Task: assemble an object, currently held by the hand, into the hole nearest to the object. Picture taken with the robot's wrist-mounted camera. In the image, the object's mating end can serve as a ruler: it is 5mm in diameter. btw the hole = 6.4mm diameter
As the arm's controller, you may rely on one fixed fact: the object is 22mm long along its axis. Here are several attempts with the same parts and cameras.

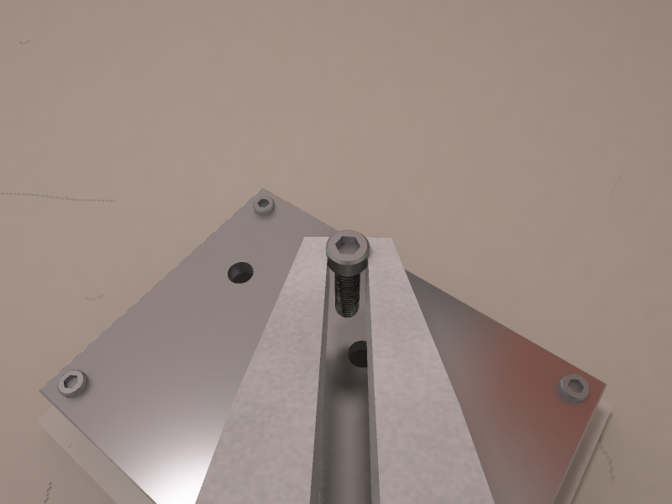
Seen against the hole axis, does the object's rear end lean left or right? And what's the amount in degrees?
right, 1°
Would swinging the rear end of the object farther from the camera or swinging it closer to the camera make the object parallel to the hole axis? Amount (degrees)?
closer, 1°
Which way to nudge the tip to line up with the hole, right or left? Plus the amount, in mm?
right, 3.3 mm
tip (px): (347, 307)

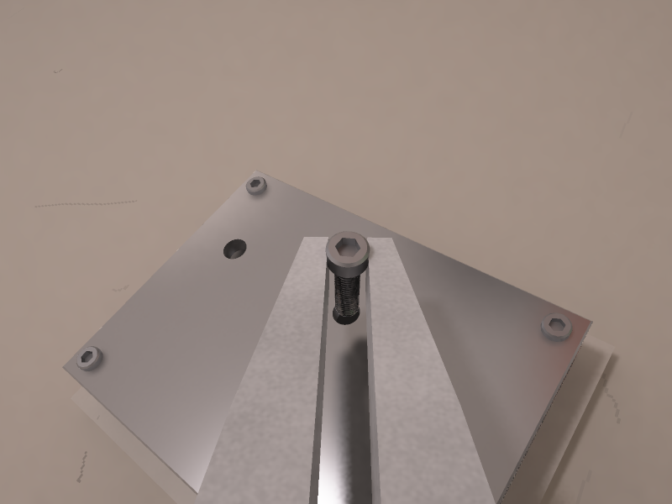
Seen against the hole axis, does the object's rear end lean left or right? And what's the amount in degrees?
right, 10°
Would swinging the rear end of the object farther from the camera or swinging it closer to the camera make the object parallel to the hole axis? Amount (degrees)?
farther, 4°
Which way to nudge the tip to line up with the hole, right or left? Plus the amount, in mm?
left, 0.5 mm
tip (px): (346, 306)

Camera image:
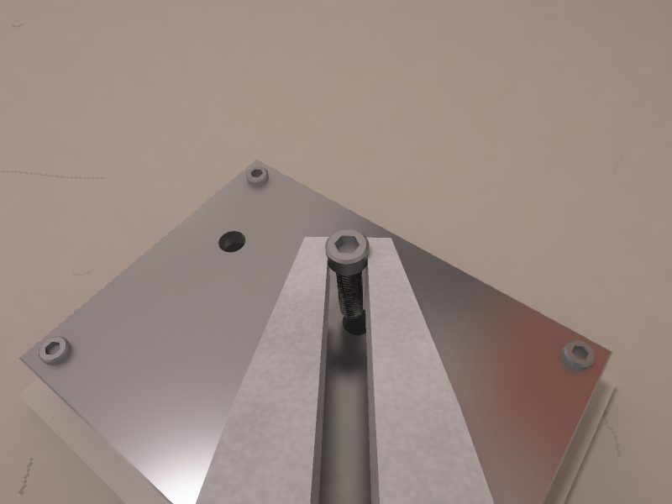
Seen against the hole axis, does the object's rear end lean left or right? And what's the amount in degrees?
left, 2°
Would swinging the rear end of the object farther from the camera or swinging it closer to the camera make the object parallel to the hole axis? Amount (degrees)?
closer, 1°
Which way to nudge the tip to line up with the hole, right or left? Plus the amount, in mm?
right, 1.3 mm
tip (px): (351, 308)

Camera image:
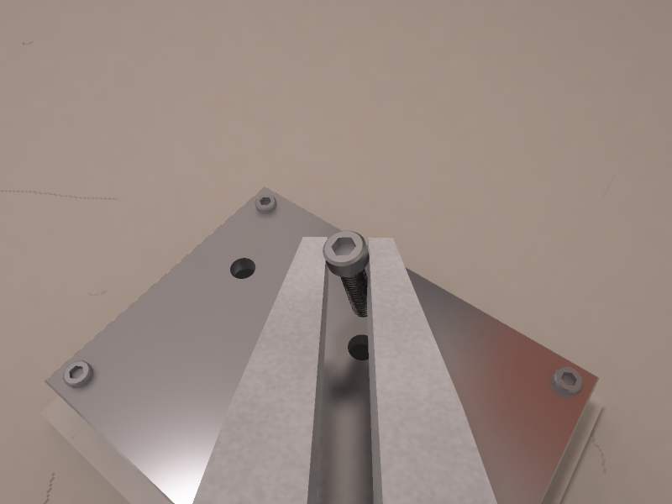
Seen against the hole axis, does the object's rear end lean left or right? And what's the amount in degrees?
left, 11°
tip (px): (364, 307)

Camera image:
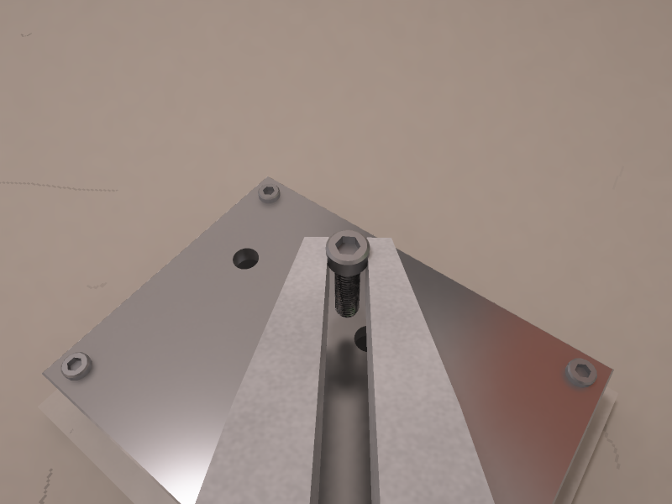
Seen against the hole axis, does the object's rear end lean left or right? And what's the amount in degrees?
0°
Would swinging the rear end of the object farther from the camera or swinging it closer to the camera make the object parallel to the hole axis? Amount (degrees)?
0°
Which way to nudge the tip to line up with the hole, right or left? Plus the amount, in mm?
right, 5.0 mm
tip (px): (347, 307)

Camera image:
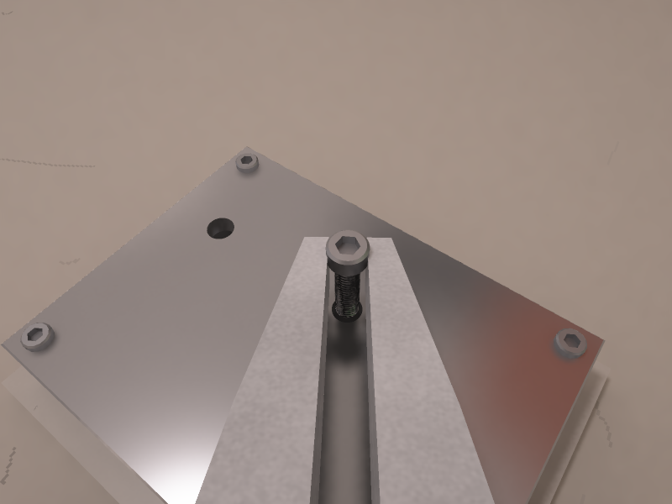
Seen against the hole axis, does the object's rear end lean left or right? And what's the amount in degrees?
0°
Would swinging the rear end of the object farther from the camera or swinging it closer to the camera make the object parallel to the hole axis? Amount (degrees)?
0°
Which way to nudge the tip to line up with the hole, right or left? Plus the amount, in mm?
0.0 mm
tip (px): (347, 307)

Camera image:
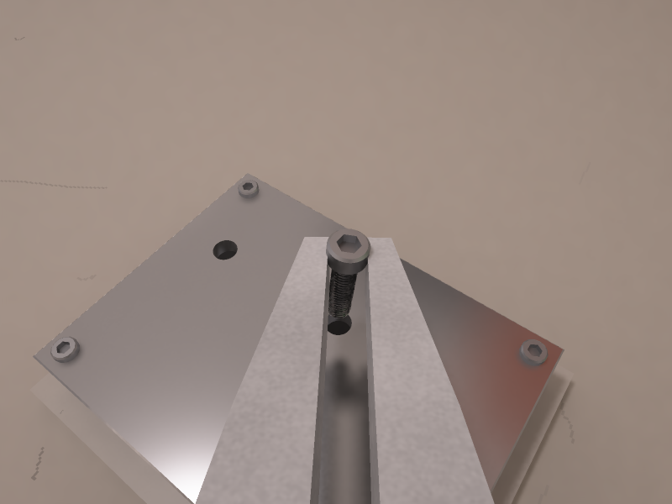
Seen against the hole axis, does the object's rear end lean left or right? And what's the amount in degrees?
right, 5°
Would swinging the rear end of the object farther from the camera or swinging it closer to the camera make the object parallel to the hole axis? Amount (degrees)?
closer, 2°
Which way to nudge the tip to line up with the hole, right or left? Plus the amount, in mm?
left, 0.1 mm
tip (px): (338, 308)

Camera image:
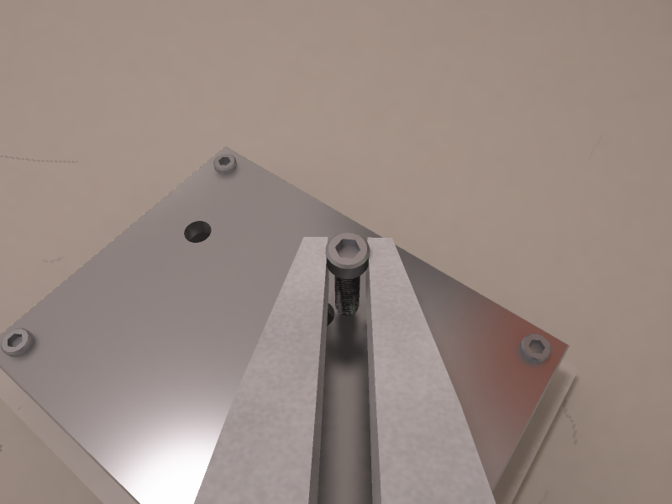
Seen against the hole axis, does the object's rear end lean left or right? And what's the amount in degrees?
0°
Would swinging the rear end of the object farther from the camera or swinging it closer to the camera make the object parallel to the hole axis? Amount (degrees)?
0°
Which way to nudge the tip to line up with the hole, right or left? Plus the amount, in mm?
left, 5.9 mm
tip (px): (347, 306)
